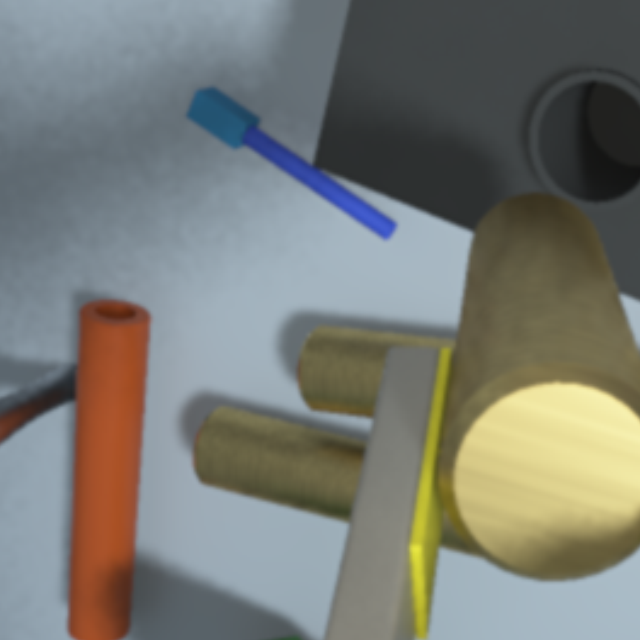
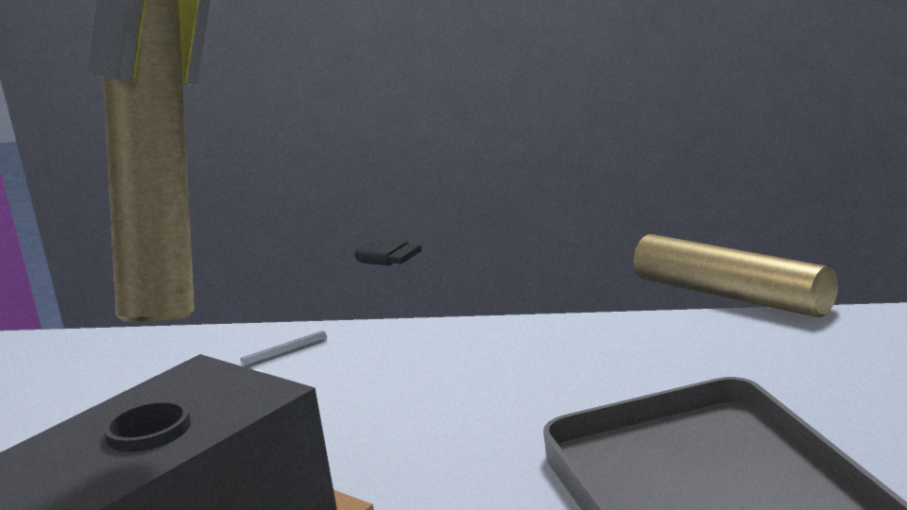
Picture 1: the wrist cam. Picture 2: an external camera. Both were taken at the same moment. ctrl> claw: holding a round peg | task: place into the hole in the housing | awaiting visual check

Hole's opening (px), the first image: (595, 142)
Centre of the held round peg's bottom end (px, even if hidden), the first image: (535, 258)
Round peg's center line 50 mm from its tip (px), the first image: (541, 320)
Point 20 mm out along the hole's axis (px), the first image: (574, 156)
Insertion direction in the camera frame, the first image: [0.25, -0.38, 0.89]
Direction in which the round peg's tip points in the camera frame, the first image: [-0.05, -0.36, 0.93]
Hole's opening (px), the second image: (146, 419)
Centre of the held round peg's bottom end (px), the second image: (155, 317)
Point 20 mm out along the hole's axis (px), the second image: (135, 374)
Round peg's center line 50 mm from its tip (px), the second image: (148, 185)
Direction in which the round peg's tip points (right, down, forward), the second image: [0.04, 1.00, 0.05]
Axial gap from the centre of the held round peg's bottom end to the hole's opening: 45.7 mm
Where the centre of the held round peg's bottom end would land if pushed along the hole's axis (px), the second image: (180, 425)
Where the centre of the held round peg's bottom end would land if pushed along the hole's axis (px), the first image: (586, 213)
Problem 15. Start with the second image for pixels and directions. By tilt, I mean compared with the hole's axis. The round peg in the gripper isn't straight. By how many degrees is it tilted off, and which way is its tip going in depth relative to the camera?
15°, tip toward the camera
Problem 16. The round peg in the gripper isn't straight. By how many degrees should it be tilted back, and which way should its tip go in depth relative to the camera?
15°, tip away from the camera
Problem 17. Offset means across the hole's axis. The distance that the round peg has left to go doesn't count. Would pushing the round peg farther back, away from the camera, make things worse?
No
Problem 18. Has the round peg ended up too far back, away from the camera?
No
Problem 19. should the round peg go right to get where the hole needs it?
no
